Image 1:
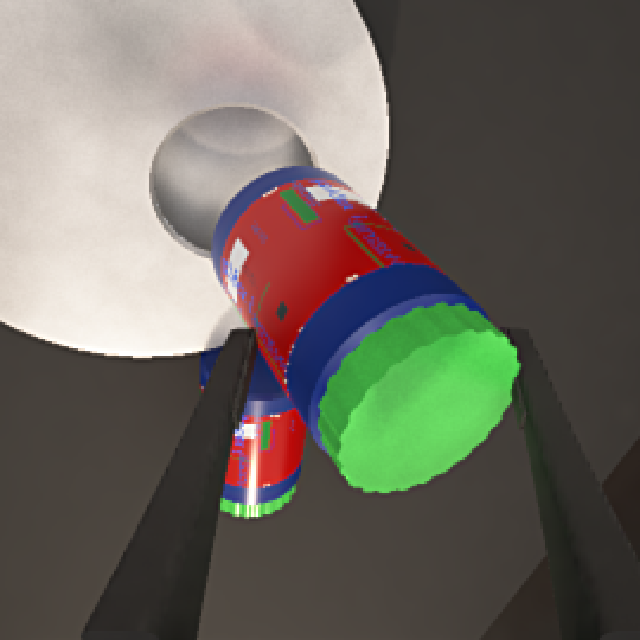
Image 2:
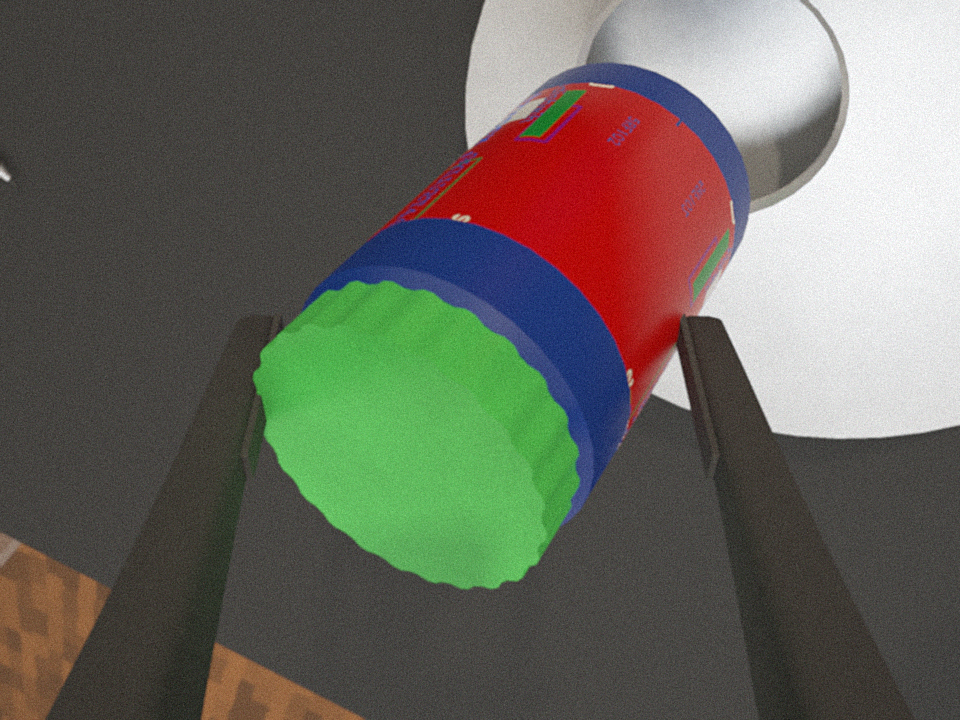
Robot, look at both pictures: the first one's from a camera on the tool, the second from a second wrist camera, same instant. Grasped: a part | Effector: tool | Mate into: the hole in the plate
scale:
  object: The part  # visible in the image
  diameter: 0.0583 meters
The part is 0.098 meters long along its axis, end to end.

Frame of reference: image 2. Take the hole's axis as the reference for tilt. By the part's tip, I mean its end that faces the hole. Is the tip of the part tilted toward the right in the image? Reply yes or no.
yes
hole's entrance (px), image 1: [239, 189]
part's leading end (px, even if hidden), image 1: [288, 241]
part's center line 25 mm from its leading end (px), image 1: [317, 276]
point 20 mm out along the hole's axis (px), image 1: [248, 212]
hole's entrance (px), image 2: [704, 101]
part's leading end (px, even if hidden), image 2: [625, 184]
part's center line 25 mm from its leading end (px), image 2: [579, 239]
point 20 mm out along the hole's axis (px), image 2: [690, 138]
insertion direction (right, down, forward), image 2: [0.33, -0.63, 0.70]
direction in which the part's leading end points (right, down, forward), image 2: [0.48, -0.58, 0.65]
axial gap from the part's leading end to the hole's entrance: 46 mm
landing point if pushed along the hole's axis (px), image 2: [665, 94]
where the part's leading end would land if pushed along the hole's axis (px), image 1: [264, 186]

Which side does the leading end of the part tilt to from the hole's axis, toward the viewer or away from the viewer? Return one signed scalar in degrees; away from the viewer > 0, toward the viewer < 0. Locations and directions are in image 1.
-2

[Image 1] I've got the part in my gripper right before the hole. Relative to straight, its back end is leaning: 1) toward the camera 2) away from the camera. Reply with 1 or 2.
2
